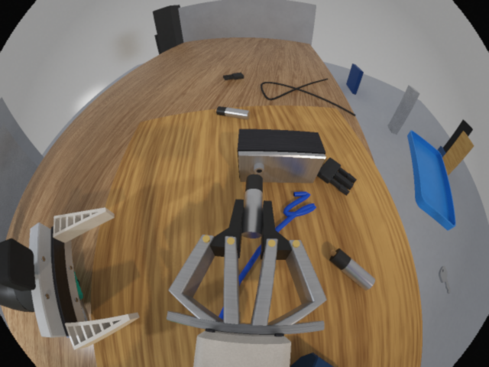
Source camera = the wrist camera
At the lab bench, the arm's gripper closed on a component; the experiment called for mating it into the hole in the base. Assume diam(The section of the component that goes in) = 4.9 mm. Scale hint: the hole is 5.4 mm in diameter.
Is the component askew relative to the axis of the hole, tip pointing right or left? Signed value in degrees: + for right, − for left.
2

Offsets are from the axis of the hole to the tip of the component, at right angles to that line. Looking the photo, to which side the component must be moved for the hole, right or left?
Right

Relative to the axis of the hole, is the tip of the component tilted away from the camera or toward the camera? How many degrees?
3° away

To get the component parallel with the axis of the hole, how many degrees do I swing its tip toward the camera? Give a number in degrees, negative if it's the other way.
3

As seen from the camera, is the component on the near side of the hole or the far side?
near

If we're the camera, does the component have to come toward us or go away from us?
away from us
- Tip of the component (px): x=254, y=174
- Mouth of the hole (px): x=259, y=171
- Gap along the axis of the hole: 6.3 mm
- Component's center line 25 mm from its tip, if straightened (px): x=254, y=200
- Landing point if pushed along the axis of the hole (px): x=254, y=169
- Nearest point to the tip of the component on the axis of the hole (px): x=259, y=176
